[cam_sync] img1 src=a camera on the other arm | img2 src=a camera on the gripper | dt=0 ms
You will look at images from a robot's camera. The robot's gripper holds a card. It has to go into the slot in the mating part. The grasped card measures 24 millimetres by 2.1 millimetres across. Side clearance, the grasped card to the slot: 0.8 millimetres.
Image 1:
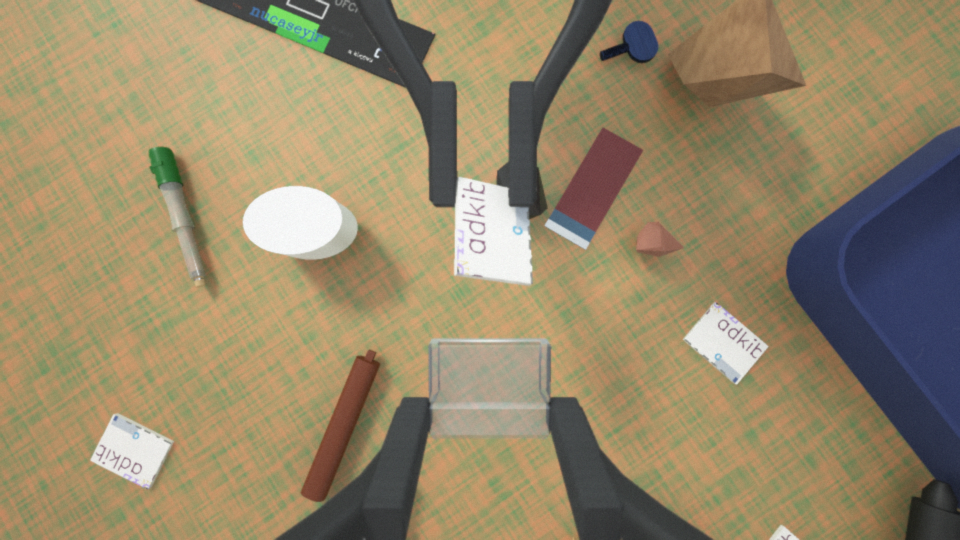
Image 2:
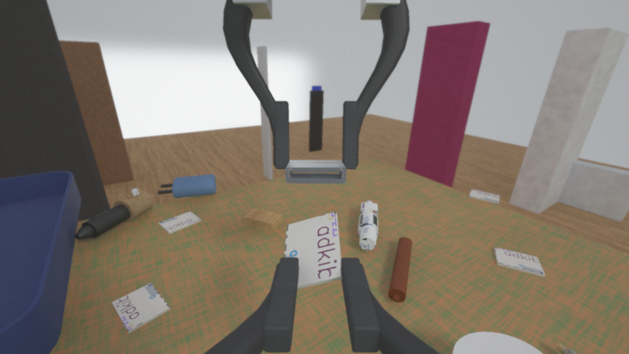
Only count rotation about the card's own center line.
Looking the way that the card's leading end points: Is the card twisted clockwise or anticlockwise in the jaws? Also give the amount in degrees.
Anticlockwise, 22°

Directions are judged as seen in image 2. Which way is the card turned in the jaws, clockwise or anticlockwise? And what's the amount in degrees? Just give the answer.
Anticlockwise, 22°

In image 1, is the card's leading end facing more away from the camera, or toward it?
Toward
